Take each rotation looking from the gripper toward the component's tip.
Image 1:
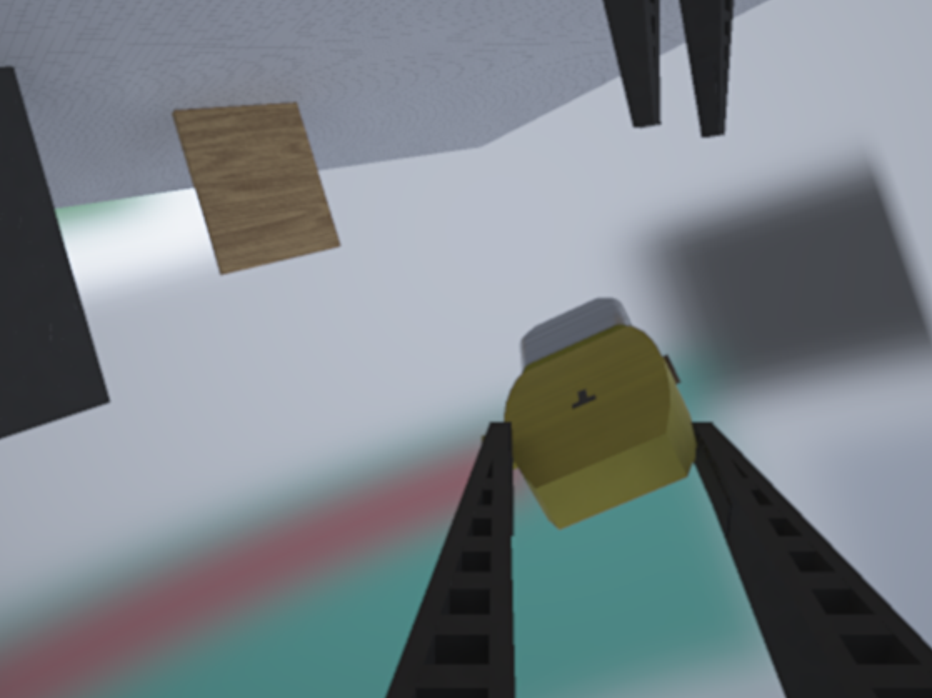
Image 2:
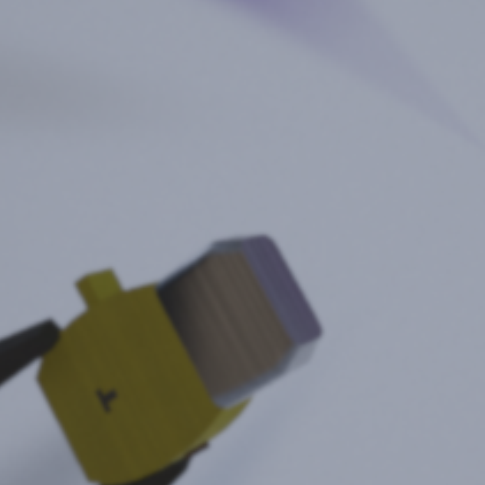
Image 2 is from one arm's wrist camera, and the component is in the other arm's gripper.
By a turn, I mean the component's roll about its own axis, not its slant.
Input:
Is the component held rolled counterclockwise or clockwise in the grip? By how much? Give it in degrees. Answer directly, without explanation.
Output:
Counterclockwise, 27°
